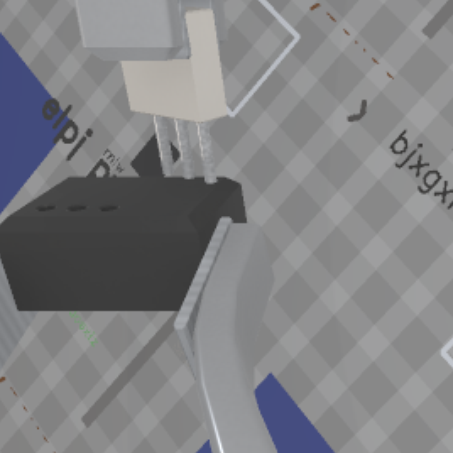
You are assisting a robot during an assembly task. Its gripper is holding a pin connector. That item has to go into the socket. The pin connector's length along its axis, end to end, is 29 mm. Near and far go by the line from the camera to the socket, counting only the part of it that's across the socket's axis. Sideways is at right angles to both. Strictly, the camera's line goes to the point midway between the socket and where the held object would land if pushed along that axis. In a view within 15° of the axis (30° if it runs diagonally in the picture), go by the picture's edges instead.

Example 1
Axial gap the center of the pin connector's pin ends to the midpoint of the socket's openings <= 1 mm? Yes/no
Yes
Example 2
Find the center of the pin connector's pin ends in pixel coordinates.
(189, 177)
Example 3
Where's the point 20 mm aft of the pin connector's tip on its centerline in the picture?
(170, 61)
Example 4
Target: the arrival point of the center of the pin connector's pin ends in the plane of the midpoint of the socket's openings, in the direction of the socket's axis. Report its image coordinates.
(190, 179)
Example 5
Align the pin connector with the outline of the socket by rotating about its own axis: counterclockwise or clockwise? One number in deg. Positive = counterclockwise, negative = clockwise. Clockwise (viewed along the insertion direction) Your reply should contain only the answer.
26.4
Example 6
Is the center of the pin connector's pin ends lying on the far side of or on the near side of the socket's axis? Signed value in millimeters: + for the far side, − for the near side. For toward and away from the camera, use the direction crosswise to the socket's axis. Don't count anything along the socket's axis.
6.3
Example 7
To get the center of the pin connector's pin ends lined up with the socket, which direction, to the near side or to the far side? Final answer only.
Near side
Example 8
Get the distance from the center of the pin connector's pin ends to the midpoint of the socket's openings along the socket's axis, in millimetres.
0.5 mm
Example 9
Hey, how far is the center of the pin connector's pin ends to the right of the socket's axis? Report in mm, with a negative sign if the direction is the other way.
18.1
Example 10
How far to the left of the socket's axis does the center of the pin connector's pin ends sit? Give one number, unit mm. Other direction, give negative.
-18.1
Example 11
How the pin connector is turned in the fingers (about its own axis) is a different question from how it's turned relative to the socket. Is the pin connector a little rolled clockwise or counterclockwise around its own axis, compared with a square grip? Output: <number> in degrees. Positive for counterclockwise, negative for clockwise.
-26.3
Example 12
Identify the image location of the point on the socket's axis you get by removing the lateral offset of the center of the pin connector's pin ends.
(76, 204)
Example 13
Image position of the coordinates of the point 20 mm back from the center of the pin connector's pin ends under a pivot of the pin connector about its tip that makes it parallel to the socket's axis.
(167, 62)
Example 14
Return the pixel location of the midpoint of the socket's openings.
(77, 207)
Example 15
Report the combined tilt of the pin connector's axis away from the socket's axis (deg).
1.0 degrees
